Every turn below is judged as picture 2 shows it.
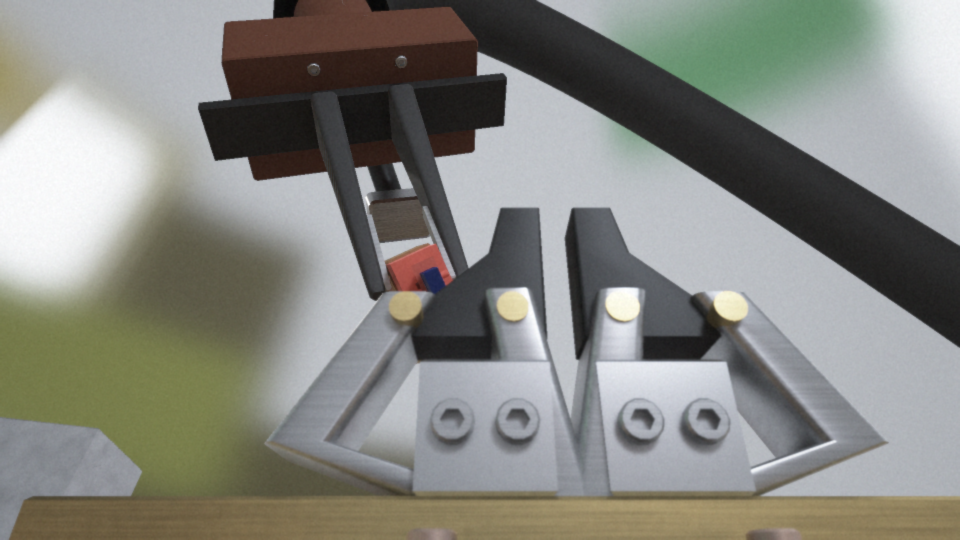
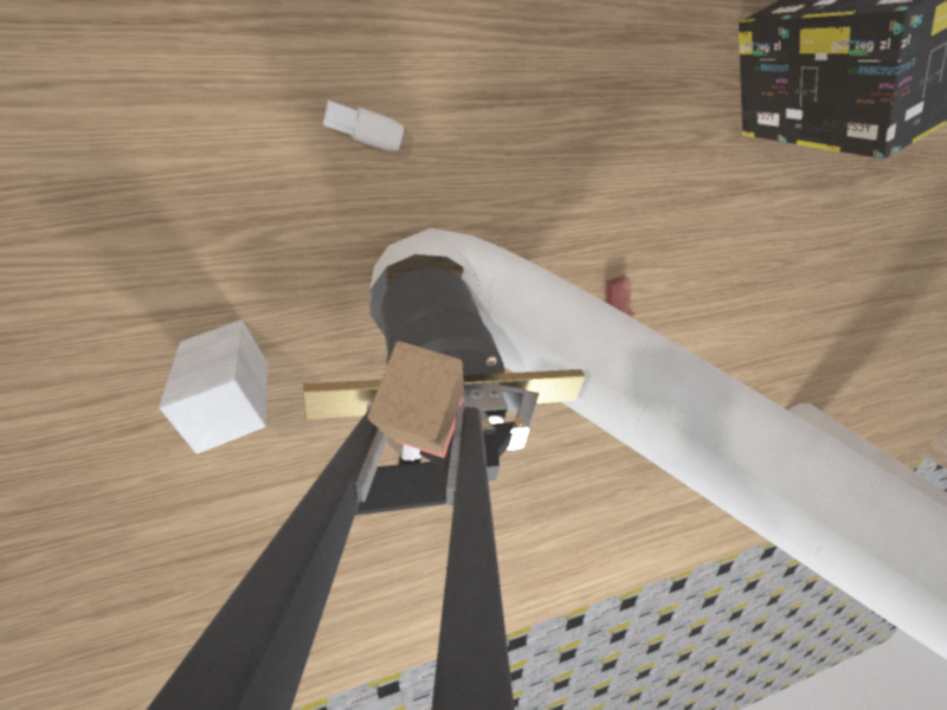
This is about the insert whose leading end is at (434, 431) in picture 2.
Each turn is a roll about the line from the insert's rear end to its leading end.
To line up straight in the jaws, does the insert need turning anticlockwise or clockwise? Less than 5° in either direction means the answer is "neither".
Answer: Anticlockwise
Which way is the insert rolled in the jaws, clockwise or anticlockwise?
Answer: Clockwise
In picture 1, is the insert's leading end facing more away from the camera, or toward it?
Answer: Toward
